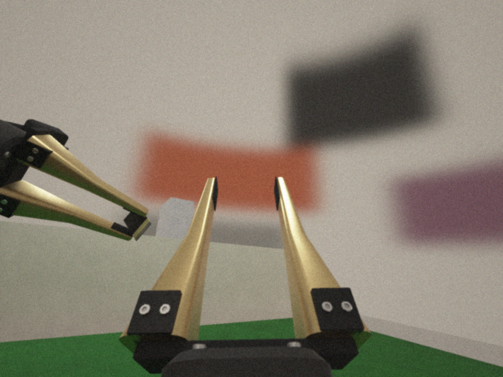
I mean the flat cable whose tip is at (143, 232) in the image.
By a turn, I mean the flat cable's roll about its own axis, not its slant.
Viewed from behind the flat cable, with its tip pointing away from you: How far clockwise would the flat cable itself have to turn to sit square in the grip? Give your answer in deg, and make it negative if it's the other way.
10

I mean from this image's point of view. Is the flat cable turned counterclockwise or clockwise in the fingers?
clockwise

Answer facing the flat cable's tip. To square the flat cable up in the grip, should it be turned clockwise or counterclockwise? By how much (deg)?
10 degrees counterclockwise

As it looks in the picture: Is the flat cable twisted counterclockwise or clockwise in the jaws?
clockwise
